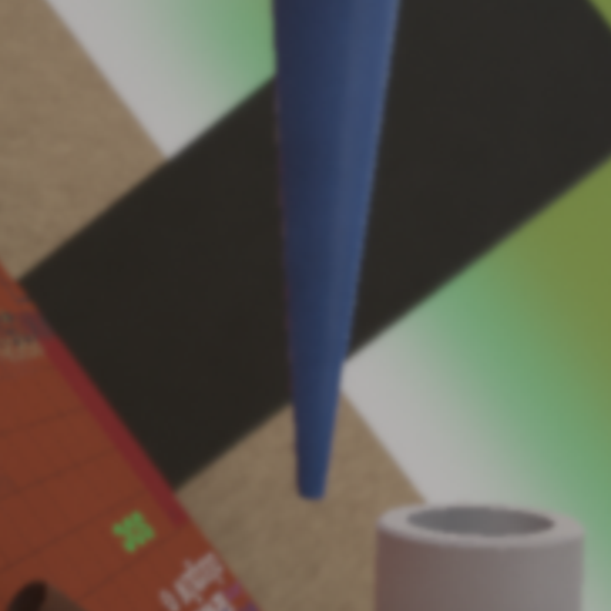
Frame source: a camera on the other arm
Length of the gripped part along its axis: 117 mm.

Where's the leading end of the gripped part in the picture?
[310, 494]
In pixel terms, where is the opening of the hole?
[480, 521]
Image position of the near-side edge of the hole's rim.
[484, 536]
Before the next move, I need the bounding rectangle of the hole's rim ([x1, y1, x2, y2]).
[406, 507, 555, 536]
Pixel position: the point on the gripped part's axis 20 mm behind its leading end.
[321, 263]
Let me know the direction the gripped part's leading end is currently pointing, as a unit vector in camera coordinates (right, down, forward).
[-0.06, 0.95, 0.30]
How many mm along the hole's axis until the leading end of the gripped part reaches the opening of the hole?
2.2 mm
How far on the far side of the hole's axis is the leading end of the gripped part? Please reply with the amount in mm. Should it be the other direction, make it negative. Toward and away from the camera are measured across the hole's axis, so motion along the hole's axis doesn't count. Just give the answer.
-1.7
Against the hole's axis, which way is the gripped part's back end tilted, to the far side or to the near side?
near side
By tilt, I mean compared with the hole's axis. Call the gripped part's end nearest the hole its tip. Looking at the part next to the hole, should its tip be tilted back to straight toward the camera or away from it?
Its tip should be tilted back toward the camera.
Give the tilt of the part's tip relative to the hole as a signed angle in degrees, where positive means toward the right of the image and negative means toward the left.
-2°
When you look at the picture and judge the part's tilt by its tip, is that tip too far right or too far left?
The tip is too far left.
